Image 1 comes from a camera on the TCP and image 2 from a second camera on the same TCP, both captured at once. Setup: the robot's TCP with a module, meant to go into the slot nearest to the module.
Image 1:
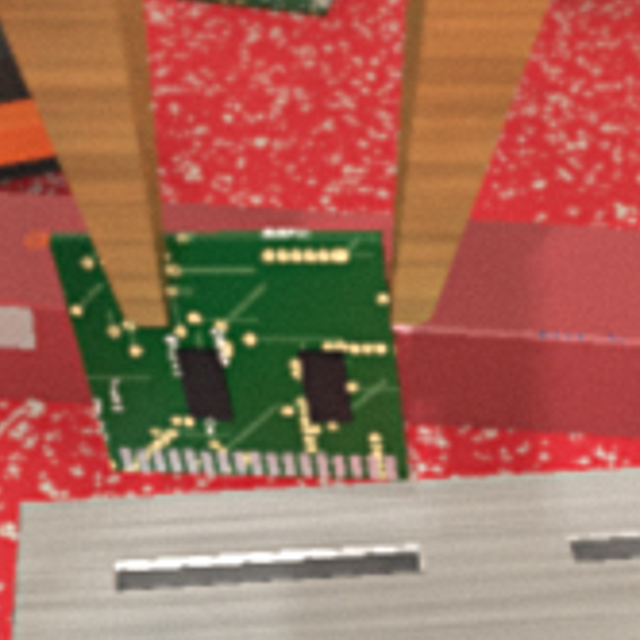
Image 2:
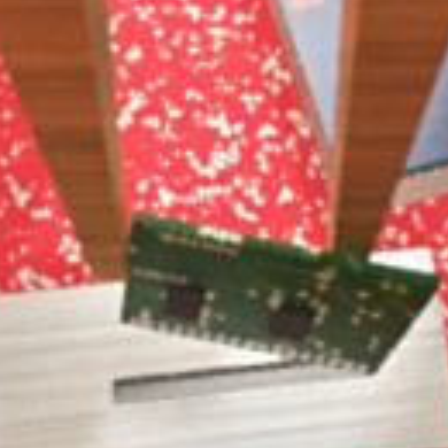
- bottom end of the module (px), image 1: [259, 472]
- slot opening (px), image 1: [269, 568]
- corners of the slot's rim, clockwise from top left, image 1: [116, 566], [417, 547], [422, 570], [116, 589]
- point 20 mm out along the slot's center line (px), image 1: [272, 454]
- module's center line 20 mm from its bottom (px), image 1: [233, 344]
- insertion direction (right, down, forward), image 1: [-0.03, 0.81, 0.59]
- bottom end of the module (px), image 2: [248, 344]
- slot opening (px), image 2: [241, 377]
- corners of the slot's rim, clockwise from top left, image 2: [113, 379], [365, 351], [369, 375], [114, 403]
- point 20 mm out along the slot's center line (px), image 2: [236, 334]
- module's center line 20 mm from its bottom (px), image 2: [269, 294]
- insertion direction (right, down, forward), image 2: [0.03, 0.41, 0.91]
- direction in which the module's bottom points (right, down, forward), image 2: [-0.13, 0.40, 0.91]
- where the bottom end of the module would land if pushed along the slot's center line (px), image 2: [251, 380]
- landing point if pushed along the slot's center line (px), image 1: [257, 565]

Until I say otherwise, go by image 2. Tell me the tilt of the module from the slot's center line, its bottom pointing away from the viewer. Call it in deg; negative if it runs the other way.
+0.9

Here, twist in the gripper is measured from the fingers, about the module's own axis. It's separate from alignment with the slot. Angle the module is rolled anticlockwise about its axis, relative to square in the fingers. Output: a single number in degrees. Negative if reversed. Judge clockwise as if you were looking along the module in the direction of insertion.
-9.9

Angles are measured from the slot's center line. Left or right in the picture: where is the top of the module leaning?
Right

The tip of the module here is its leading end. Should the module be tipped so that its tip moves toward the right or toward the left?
Its tip should move toward the right.

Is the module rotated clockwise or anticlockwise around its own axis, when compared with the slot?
clockwise

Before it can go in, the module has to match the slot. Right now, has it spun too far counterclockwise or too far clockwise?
clockwise
